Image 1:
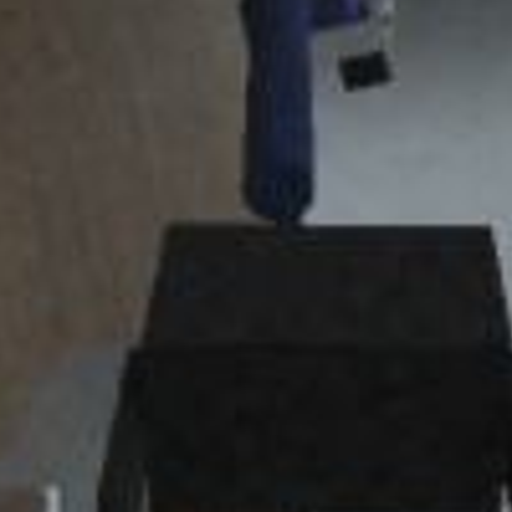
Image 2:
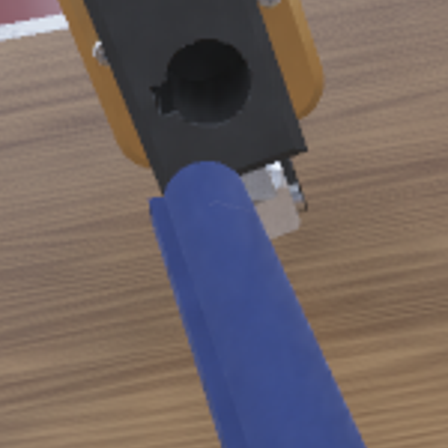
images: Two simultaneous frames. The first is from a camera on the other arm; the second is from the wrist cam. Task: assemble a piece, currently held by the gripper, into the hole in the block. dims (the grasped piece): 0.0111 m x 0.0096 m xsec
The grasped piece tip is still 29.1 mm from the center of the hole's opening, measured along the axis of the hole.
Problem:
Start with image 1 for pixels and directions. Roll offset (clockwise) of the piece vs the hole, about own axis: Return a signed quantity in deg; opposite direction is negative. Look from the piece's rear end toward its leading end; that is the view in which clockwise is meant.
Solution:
15.5
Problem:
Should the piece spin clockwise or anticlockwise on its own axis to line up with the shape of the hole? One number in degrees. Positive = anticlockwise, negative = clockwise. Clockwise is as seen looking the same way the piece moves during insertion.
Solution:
15.5
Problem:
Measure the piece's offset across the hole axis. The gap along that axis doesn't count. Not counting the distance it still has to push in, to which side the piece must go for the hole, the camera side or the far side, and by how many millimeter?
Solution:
To the camera side, 4.3 mm.
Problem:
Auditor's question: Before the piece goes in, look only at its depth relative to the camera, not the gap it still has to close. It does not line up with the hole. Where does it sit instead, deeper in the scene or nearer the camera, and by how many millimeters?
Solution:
Deeper in the scene, 4.3 mm
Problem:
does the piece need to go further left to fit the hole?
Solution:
no
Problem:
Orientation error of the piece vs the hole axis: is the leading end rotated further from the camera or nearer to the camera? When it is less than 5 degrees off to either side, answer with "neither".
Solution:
neither
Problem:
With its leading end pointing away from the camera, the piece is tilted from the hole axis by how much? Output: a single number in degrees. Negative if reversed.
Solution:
3.4
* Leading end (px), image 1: (278, 193)
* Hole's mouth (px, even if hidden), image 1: (297, 290)
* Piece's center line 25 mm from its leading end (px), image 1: (279, 99)
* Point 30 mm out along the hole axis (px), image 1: (303, 161)
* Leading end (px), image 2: (204, 200)
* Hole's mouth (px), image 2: (208, 83)
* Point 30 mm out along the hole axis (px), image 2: (230, 165)
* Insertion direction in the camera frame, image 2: [-0.15, -0.52, 0.84]
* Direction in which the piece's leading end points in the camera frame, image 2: [-0.22, -0.53, 0.82]
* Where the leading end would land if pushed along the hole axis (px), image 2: (186, 117)
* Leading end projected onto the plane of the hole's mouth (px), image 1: (268, 322)
